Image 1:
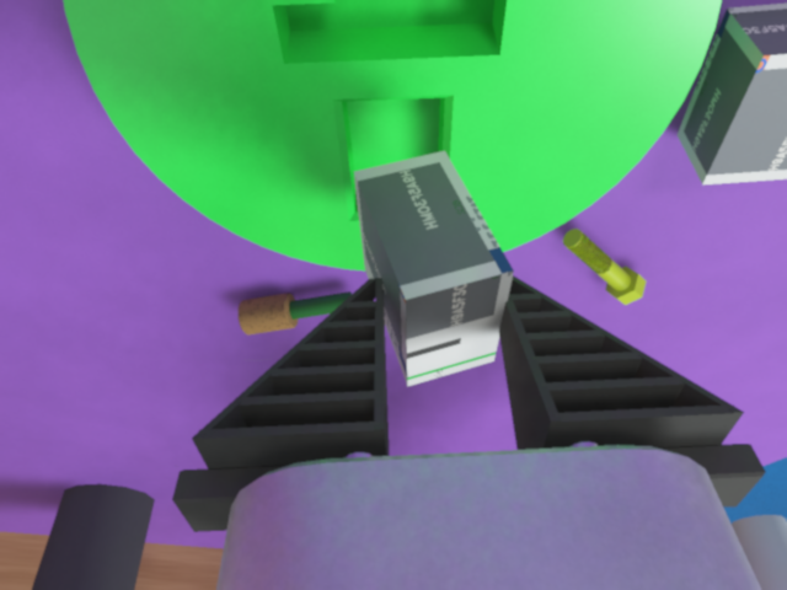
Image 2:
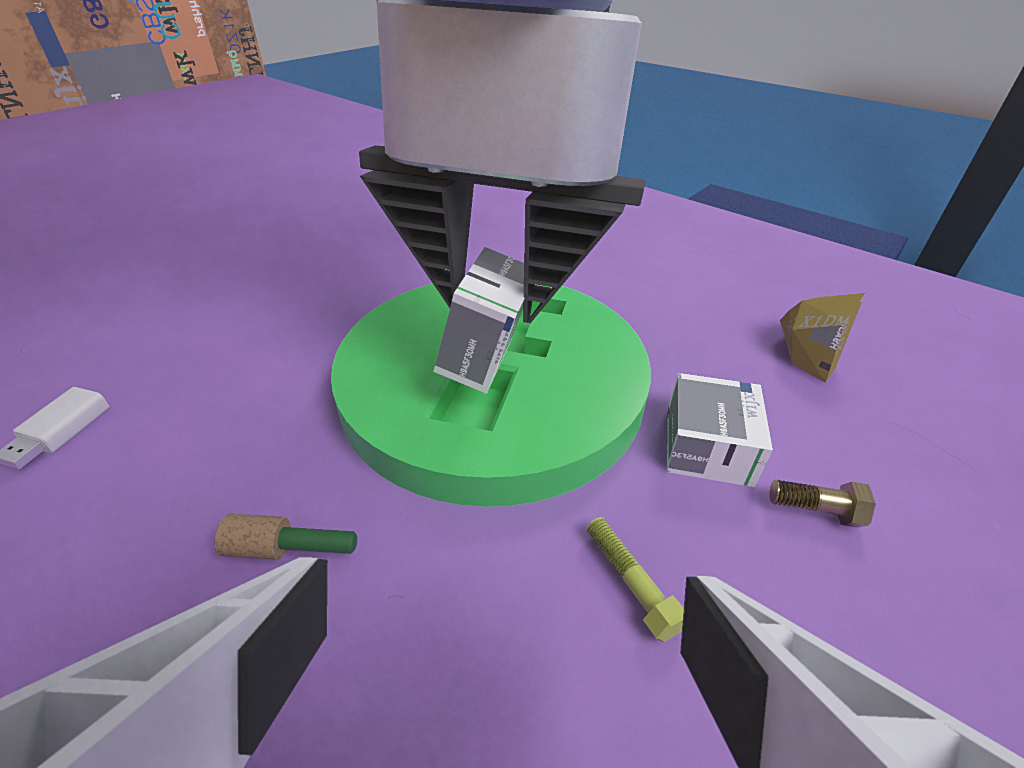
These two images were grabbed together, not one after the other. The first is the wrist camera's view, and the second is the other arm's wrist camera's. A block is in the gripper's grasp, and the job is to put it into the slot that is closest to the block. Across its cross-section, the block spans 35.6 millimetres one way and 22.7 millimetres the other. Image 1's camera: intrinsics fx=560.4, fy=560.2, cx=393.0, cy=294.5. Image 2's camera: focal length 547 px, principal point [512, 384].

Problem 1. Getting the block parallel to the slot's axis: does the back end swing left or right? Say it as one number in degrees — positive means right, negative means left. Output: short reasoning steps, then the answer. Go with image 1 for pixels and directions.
Leading end at [401, 214]
30 mm back along its center line: [440, 301]
If it were straight, that would be at [404, 306]
The difference has a component of 36.2 px right
At about 4.33 px/mm, that's 36.2 / 4.33 = 8.4 mm
Its back end leans asin(8.4 / 30) = 16° that way, so its leading end points left
=> -16
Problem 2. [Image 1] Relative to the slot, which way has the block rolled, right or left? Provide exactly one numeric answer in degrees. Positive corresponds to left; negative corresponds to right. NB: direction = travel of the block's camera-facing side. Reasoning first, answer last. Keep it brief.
Across its leading end, its midline runs from [359, 224] to [442, 204]
Matched to the slot, that would run from [359, 224] to [442, 204]
So it's rolled about 0°
=> 0
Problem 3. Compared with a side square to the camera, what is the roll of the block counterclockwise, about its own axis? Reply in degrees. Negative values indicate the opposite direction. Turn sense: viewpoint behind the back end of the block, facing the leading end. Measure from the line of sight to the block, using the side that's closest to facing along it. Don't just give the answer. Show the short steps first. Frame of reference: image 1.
Across its leading end, its midline runs from [359, 224] to [442, 204]
Square to the camera, that would run from [362, 232] to [441, 196]
So it's rolled about 16° clockwise
=> -16
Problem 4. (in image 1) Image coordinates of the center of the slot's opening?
[395, 165]
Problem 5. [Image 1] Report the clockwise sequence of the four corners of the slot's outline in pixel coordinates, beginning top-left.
[341, 106], [445, 102], [440, 213], [354, 216]
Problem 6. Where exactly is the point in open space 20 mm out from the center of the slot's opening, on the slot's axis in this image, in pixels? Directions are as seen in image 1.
[397, 214]
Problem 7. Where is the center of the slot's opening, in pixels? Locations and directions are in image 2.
[473, 390]
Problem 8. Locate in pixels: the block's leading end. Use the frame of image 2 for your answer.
[474, 355]
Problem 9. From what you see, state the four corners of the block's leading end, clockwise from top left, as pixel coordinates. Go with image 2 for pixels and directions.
[463, 321], [510, 341], [486, 393], [433, 371]
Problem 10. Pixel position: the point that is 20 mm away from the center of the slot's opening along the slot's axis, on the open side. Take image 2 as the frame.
[471, 355]
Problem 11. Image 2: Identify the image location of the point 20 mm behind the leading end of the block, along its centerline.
[485, 319]
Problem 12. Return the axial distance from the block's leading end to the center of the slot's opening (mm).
19.9 mm
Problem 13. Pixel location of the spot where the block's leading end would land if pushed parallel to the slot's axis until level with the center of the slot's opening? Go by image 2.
[475, 391]
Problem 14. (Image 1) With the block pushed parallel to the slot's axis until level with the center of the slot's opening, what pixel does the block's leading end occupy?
[399, 164]
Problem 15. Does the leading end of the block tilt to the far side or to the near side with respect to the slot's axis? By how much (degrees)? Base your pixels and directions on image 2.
far side, 6 degrees
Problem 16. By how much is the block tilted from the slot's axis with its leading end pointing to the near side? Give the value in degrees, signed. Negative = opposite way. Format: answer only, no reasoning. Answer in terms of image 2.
-6
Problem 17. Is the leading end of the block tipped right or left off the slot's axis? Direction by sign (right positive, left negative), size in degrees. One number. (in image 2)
-15
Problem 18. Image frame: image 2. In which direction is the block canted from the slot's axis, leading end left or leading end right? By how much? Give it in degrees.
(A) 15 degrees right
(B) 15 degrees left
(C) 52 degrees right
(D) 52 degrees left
B
